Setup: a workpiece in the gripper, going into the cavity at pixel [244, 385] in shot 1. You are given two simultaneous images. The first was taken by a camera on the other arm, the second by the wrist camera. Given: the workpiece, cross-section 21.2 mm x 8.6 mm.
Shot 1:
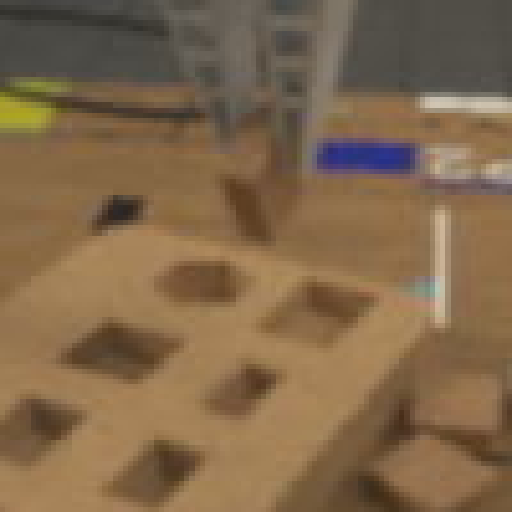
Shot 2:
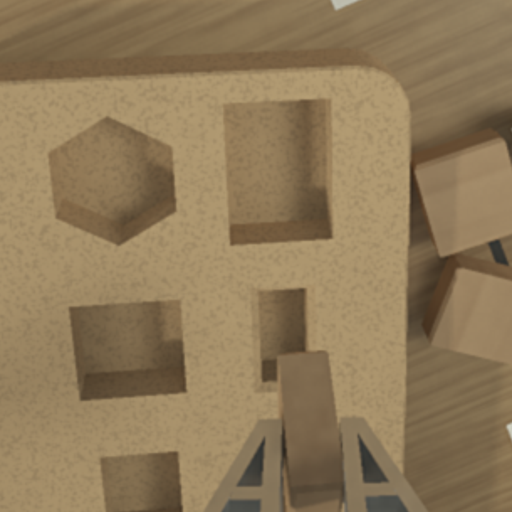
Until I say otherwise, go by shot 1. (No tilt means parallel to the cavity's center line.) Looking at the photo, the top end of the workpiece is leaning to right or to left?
left
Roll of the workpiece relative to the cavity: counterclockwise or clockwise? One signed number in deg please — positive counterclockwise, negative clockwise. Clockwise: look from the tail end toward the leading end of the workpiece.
0
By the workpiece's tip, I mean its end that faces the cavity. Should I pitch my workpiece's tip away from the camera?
No.
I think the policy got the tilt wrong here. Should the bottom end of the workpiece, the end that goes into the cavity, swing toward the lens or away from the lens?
toward
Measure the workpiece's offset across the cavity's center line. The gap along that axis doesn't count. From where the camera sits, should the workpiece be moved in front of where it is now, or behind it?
in front
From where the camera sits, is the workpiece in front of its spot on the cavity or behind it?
behind
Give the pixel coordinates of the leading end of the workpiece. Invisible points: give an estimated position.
x=276, y=209
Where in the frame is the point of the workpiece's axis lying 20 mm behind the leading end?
x=258, y=153
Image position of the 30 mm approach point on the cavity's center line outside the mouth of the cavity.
x=242, y=274
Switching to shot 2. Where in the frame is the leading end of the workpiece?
x=301, y=379
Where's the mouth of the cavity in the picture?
x=284, y=339
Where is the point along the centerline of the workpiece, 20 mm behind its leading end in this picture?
x=313, y=491
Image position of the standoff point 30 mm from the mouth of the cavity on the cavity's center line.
x=296, y=423
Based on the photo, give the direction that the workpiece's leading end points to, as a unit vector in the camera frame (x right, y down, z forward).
[-0.10, -0.72, 0.68]
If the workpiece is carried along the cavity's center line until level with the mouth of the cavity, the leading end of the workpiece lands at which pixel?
x=284, y=274
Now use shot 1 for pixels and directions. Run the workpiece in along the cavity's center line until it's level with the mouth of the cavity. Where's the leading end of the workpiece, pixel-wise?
x=276, y=354
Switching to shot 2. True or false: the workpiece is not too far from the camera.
True
